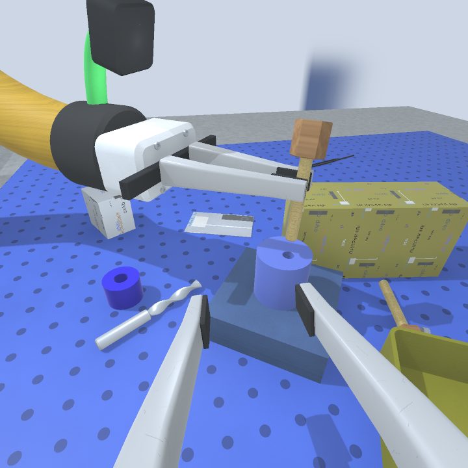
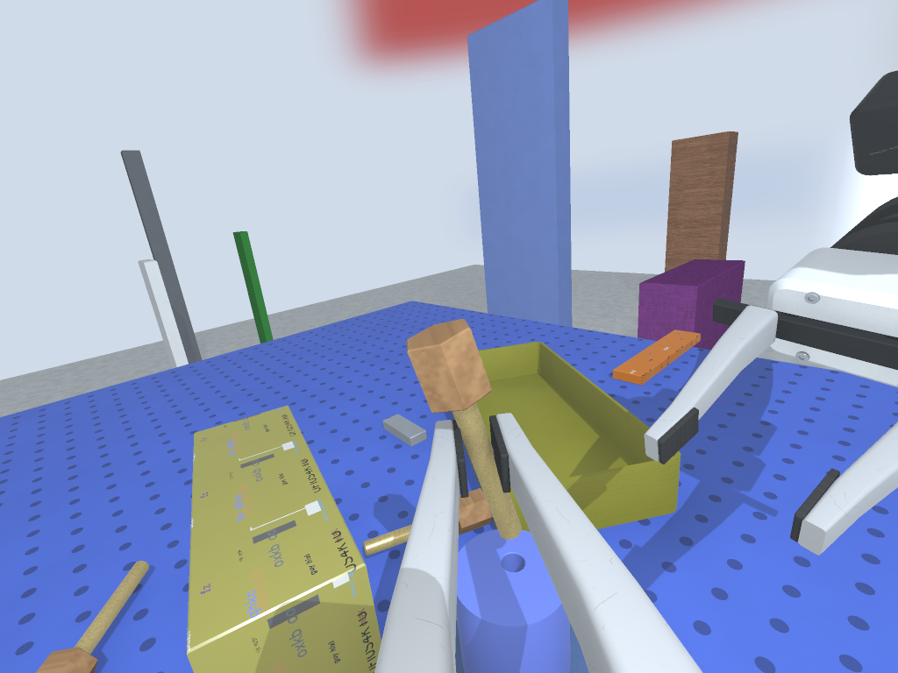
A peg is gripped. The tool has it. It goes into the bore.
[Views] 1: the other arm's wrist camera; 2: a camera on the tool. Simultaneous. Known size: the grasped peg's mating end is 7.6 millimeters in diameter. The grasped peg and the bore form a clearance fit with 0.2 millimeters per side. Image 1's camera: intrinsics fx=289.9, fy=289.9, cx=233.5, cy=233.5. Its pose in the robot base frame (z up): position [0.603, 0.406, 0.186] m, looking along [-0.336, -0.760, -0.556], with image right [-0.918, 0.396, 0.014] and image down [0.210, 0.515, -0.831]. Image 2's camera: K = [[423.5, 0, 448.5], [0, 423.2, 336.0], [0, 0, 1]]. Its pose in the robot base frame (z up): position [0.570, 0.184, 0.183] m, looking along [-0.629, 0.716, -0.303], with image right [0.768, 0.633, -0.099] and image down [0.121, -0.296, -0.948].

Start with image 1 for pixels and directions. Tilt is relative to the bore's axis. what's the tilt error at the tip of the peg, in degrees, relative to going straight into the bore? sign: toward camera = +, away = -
+13°
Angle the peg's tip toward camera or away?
away
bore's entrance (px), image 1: [288, 254]
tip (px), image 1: [290, 239]
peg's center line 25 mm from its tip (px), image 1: [297, 202]
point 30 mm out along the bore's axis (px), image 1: [294, 216]
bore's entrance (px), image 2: [513, 561]
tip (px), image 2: [511, 532]
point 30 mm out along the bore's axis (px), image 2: [508, 487]
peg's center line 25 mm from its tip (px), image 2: [488, 471]
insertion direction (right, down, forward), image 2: [0.10, 0.95, 0.30]
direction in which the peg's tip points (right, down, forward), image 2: [0.33, 0.90, 0.30]
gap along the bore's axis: 12.6 mm
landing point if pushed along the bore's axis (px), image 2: [513, 561]
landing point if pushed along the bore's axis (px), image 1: [288, 254]
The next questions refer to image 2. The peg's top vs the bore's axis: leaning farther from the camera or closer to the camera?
closer
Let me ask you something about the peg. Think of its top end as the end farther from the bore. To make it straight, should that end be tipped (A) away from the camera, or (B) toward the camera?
A
